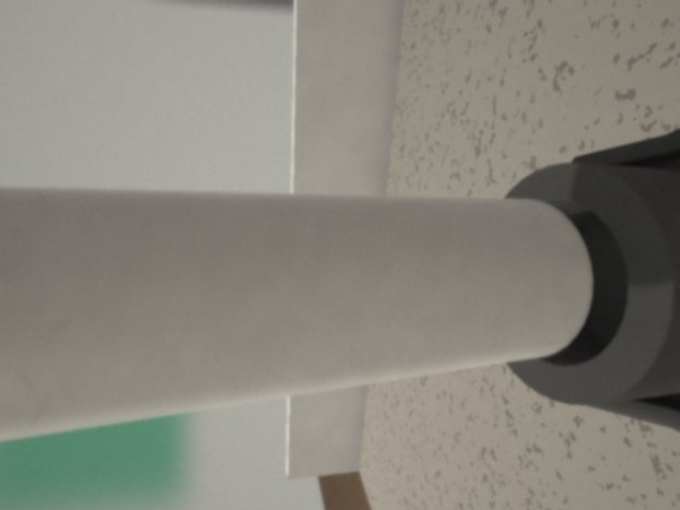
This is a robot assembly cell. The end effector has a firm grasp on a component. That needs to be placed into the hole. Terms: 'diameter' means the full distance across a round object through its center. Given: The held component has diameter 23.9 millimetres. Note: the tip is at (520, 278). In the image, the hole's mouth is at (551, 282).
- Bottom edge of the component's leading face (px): (526, 356)
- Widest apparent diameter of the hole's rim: 166 px
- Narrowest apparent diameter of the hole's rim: 129 px
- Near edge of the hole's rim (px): (627, 281)
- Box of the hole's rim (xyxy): [497, 200, 627, 365]
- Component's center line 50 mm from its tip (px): (176, 300)
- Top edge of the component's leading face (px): (514, 200)
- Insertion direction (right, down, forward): [0.95, -0.01, 0.31]
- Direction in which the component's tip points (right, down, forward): [0.92, -0.04, 0.38]
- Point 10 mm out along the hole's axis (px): (504, 284)
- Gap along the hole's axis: 12 mm
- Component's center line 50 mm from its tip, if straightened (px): (175, 286)
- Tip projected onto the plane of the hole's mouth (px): (582, 276)
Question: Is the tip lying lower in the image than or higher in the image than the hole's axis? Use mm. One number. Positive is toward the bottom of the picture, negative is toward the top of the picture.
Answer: -1
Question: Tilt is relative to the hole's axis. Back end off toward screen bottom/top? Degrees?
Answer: Toward screen bottom, 2°
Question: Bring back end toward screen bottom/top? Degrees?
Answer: Toward screen top, 2°
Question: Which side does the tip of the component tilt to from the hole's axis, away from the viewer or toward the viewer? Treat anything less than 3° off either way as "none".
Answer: Away
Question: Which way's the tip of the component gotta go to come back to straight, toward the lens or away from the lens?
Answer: Toward
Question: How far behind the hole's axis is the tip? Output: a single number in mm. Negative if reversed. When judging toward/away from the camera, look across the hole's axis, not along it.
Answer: -7
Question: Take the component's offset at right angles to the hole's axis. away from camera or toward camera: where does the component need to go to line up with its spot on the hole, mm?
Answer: away from camera, 7 mm
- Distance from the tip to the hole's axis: 7 mm
